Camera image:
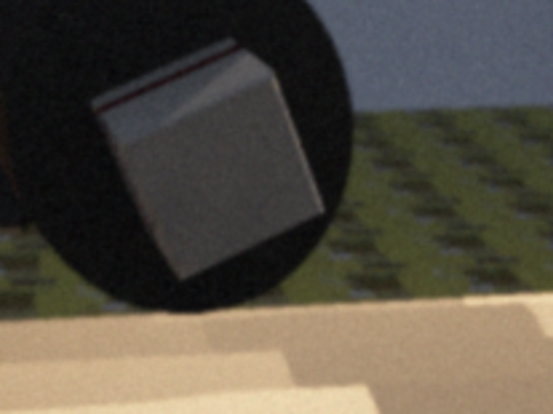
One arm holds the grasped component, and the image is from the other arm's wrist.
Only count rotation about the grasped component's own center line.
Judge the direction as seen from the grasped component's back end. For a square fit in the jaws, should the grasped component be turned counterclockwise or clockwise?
Clockwise

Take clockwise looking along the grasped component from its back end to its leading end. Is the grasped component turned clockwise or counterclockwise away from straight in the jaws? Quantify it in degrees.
Counterclockwise, 27°

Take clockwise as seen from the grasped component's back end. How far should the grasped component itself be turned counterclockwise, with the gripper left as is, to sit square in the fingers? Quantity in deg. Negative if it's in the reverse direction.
-27

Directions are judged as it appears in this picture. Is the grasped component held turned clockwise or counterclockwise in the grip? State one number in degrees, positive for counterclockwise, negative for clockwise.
-27
